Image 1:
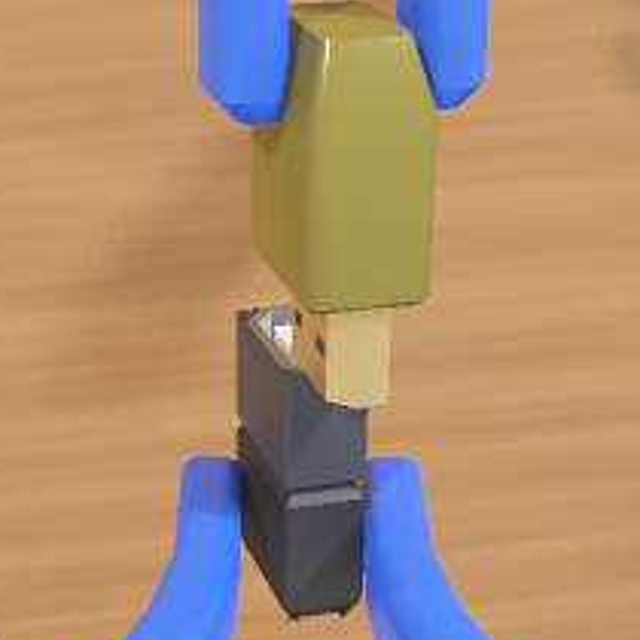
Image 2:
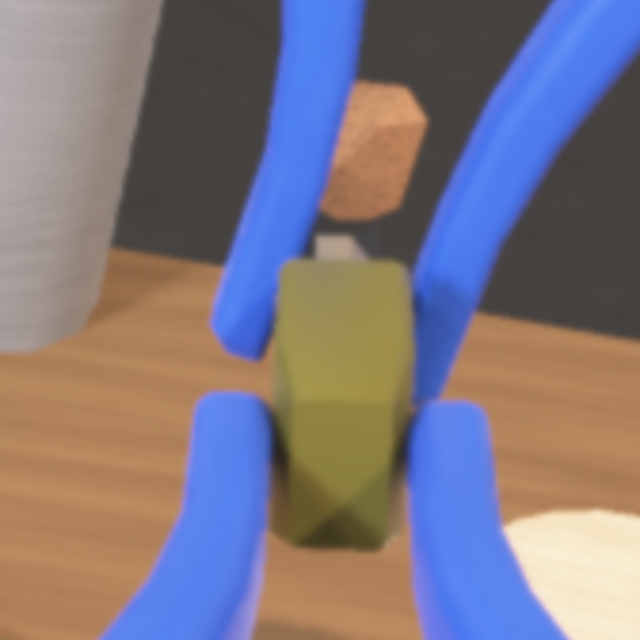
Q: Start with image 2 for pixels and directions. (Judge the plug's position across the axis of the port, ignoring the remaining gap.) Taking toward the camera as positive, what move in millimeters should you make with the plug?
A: -9 mm
